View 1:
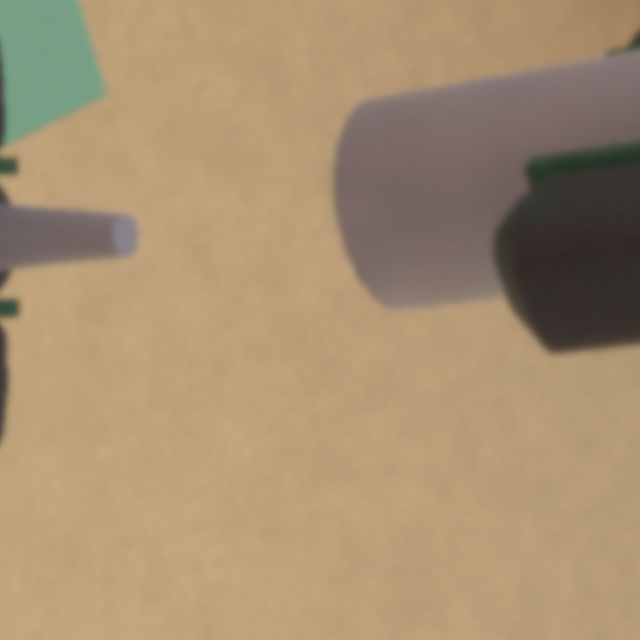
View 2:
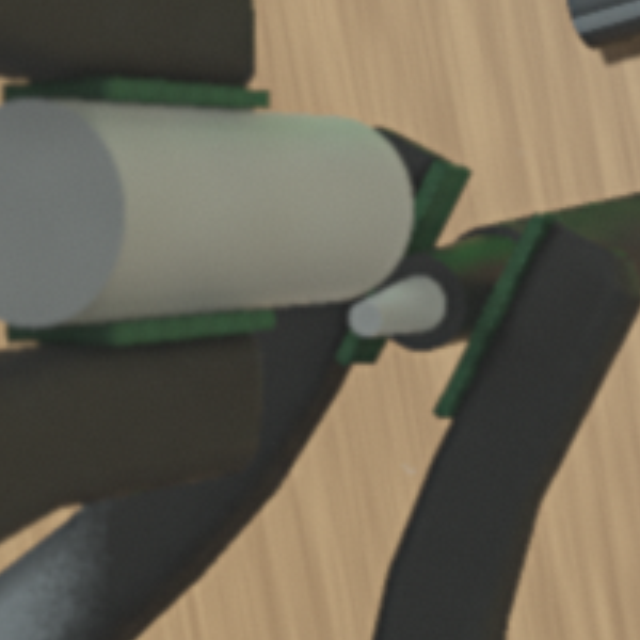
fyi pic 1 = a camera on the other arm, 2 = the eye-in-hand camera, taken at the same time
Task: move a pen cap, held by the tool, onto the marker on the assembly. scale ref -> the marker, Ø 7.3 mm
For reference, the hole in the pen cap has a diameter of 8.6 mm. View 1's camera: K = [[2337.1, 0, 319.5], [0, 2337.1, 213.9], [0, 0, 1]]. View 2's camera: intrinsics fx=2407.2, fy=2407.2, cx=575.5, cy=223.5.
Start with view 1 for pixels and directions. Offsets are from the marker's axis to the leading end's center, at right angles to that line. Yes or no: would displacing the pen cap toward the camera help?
Yes
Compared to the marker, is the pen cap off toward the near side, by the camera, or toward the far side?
Toward the far side, 7.9 mm.
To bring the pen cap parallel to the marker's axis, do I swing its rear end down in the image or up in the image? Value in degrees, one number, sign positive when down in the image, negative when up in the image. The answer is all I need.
7
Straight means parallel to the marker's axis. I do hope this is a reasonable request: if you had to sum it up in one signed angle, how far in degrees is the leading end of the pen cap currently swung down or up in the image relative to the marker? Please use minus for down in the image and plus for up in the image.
-7°
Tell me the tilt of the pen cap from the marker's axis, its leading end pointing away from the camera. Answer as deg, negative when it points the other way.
0
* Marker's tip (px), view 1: (126, 235)
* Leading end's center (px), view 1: (384, 205)
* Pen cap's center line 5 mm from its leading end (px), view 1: (473, 191)
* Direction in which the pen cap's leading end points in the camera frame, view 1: [-0.85, 0.13, 0.50]
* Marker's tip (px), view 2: (365, 318)
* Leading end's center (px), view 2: (332, 208)
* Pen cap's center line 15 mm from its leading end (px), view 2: (192, 210)
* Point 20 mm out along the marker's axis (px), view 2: (224, 359)
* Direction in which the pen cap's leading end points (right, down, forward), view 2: [0.40, -0.01, 0.92]
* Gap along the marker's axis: 10.1 mm
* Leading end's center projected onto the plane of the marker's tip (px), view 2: (398, 197)
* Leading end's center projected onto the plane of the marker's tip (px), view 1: (214, 208)
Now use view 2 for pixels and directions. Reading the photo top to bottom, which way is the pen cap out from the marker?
Toward the top
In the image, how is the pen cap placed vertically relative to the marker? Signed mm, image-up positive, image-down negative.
+6.9 mm
